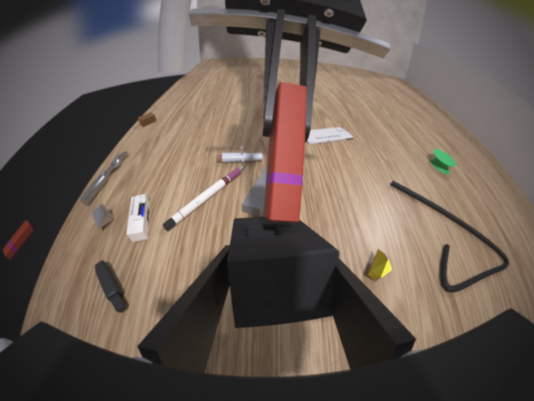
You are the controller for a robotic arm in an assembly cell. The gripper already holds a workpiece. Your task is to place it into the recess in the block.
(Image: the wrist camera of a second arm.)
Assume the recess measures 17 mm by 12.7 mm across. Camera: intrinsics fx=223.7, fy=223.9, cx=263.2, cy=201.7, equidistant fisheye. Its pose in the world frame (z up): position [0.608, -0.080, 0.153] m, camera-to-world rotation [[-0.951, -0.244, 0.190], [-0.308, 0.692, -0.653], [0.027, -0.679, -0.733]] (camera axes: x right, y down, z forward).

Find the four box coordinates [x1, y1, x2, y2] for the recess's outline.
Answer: [245, 224, 282, 236]
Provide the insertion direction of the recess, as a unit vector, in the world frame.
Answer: [-0.26, 0.59, -0.77]
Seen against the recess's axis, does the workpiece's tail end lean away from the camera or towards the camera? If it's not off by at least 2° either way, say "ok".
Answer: away
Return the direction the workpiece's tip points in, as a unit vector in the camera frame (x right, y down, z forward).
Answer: [-0.08, 1.00, 0.00]
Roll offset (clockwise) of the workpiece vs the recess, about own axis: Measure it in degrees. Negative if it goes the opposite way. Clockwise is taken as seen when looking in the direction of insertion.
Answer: -3
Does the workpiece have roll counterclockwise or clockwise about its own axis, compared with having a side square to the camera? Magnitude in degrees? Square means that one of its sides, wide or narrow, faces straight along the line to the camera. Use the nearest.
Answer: 13° counterclockwise
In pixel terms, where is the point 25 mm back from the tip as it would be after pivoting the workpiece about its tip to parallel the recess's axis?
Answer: [277, 154]
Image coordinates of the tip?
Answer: [279, 219]
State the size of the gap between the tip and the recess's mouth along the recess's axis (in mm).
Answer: 3.8
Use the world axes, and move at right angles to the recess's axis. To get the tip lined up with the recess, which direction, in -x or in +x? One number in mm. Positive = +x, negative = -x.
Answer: 6.6
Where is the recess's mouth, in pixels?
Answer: [262, 229]
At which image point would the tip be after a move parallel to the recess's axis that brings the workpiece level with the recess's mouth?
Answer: [280, 229]
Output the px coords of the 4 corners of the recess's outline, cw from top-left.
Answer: [245, 225], [275, 224], [282, 234], [246, 236]
